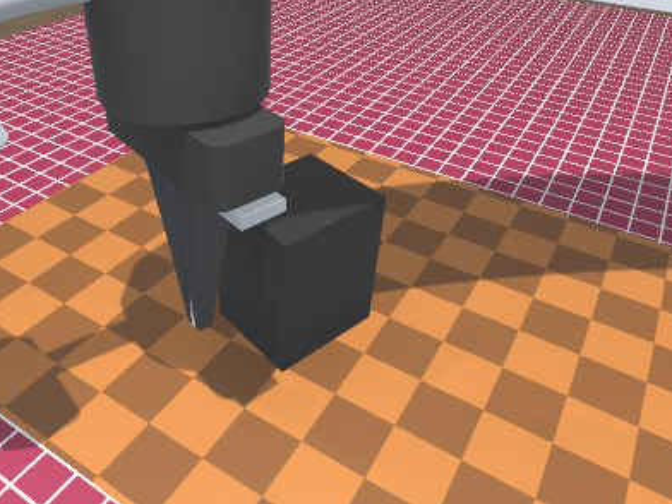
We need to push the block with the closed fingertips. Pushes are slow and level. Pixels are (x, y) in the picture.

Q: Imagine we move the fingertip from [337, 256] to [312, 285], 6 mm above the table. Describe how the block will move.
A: It slides along with almost no turn.
